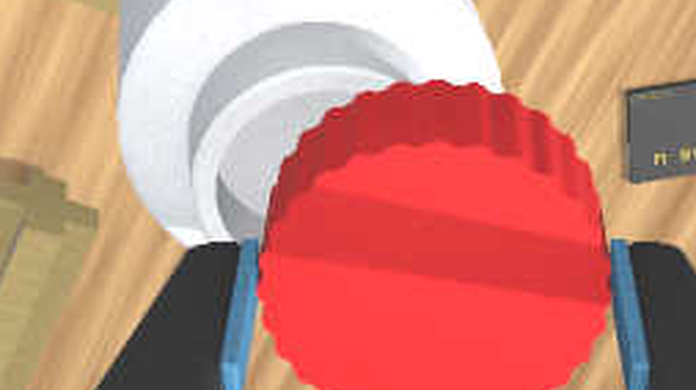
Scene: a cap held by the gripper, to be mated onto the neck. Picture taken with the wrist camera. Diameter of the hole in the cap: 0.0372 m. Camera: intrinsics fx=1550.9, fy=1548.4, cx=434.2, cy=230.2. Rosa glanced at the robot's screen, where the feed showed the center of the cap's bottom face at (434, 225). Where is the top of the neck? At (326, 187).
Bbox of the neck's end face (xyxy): [196, 72, 451, 293]
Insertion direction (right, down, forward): [-0.16, -0.54, 0.83]
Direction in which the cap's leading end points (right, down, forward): [0.00, -0.55, 0.83]
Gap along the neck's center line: 11 mm
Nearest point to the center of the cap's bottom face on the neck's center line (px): (335, 233)
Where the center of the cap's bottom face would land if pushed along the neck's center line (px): (421, 180)
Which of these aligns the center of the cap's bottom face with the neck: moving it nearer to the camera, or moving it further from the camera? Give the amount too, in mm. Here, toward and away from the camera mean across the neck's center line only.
Nearer, 2 mm
